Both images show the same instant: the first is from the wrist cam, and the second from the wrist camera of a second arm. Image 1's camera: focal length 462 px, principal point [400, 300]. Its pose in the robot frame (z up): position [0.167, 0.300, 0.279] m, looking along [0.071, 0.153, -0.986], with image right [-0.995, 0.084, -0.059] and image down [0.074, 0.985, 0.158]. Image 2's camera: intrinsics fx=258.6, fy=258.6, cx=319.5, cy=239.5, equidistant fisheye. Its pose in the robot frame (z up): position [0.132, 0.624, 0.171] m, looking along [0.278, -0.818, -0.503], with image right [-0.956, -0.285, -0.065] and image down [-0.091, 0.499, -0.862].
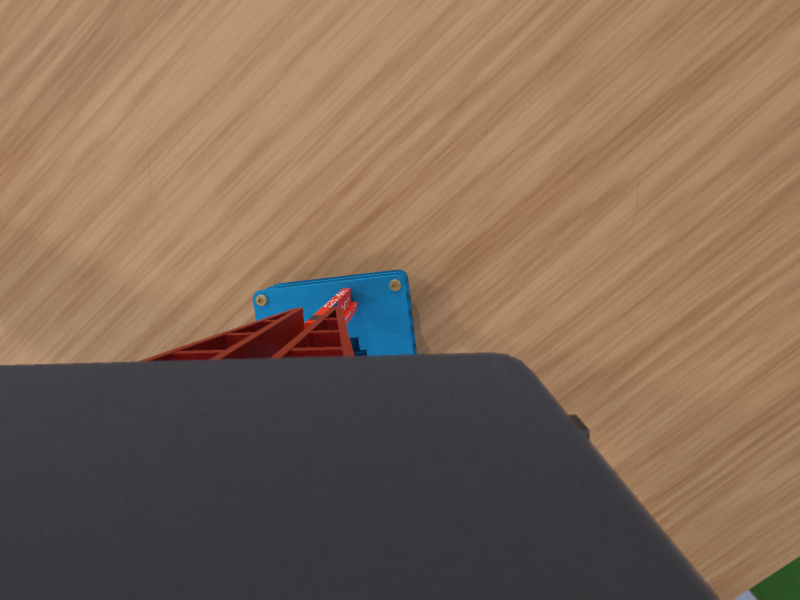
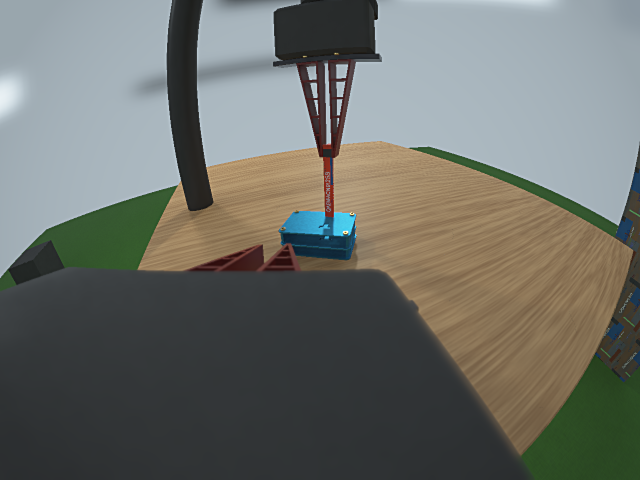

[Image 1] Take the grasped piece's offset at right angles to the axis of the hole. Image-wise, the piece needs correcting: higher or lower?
Lower
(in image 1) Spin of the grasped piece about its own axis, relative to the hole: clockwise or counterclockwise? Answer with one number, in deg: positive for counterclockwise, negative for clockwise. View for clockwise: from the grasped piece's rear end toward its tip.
-5
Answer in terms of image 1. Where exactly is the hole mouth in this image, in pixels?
[354, 349]
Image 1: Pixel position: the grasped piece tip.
[347, 298]
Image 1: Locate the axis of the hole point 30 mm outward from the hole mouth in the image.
[345, 365]
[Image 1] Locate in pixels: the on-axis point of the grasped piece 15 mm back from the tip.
[343, 303]
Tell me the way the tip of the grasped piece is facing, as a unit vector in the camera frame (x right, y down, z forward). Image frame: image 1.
[0.03, -0.16, 0.99]
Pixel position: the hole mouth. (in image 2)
[325, 225]
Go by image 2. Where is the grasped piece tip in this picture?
[330, 215]
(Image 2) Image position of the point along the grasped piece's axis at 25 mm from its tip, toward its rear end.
[330, 196]
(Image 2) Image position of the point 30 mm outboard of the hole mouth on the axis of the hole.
[324, 201]
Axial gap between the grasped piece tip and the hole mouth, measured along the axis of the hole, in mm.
0 mm
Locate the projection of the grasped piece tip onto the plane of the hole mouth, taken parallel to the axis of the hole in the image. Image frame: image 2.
[330, 215]
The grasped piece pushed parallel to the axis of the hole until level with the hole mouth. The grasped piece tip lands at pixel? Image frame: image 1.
[347, 298]
